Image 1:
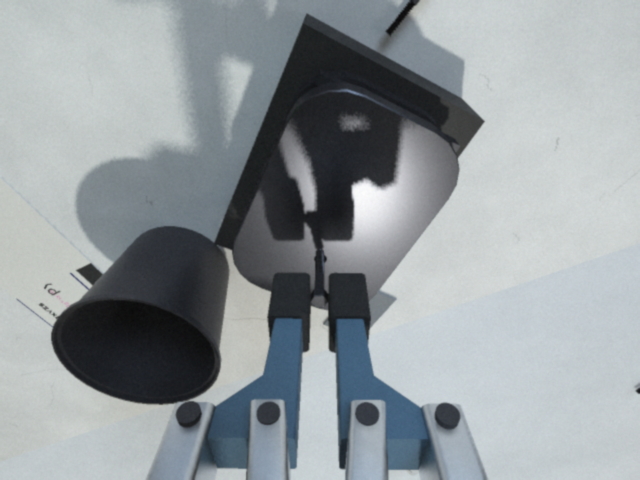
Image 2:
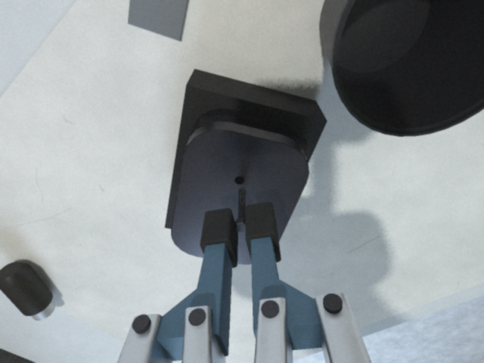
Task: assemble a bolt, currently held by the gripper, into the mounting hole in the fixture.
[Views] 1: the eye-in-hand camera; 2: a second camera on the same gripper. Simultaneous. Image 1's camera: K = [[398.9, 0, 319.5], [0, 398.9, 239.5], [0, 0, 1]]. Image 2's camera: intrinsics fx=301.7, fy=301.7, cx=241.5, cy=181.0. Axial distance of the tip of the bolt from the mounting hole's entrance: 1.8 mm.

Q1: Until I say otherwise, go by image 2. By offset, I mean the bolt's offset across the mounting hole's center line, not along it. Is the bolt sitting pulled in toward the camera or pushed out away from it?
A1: Pushed out away from the camera, 4.1 mm.

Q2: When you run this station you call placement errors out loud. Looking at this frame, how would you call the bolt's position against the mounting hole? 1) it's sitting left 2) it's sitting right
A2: 2
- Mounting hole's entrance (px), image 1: (320, 258)
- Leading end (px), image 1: (319, 252)
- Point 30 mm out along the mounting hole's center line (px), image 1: (319, 325)
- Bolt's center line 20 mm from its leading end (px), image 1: (319, 293)
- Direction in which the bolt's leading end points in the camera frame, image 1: [0.01, -0.57, 0.82]
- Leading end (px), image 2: (241, 190)
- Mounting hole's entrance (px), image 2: (239, 180)
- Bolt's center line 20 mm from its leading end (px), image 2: (241, 222)
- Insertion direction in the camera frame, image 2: [0.01, -0.57, 0.82]
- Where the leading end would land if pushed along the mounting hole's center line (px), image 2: (242, 188)
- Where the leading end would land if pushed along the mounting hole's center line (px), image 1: (319, 248)
